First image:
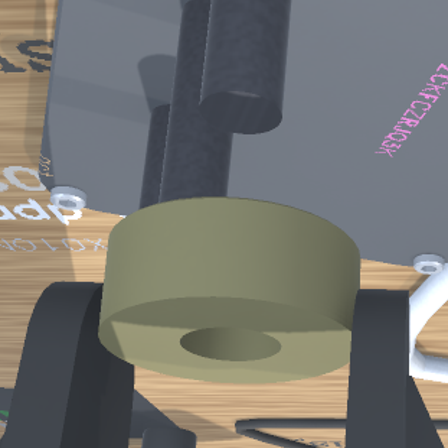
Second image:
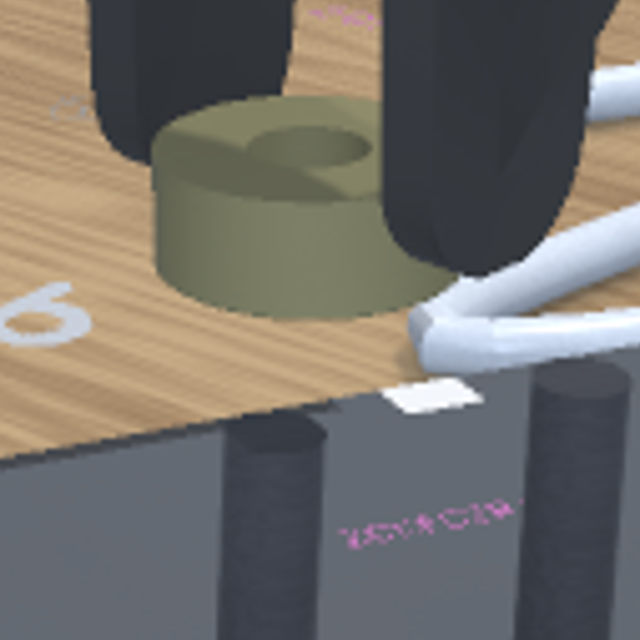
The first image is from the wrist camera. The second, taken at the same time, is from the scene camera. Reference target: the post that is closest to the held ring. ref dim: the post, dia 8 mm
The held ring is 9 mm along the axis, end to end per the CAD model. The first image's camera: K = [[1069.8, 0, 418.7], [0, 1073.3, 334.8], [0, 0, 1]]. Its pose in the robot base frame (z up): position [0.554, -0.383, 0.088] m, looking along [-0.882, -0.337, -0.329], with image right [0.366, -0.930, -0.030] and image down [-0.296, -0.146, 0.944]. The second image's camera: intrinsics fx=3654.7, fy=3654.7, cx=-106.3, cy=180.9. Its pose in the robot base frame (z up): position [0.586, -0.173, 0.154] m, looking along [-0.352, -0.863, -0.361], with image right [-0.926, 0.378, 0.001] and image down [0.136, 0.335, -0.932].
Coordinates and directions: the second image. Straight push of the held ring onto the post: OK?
No. Swing the held ring's rear end 2.0° to the right, pivoting on its leading end. Move the held ring 2.0 mm to the left and 2.7 mm nearer to the camera. Then push it straight on.
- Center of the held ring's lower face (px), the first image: [236, 252]
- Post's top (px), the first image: [240, 113]
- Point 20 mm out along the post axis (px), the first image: [222, 307]
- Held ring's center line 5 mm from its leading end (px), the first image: [233, 301]
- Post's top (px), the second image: [274, 432]
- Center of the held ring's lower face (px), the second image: [308, 262]
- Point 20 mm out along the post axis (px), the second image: [285, 190]
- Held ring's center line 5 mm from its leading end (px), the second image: [309, 200]
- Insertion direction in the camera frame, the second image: [0.00, 0.93, 0.36]
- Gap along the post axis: 13.2 mm
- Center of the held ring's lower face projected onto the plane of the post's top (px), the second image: [301, 419]
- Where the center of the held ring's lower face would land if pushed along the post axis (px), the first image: [247, 131]
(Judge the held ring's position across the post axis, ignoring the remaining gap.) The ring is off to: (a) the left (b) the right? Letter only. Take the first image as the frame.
b
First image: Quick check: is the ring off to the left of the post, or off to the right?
It's off to the right.
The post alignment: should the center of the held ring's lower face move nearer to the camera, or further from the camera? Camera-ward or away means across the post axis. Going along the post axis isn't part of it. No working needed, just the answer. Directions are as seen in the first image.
Nearer
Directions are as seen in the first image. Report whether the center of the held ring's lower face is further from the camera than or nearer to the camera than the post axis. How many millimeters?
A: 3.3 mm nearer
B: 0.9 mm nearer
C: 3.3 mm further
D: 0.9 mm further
C
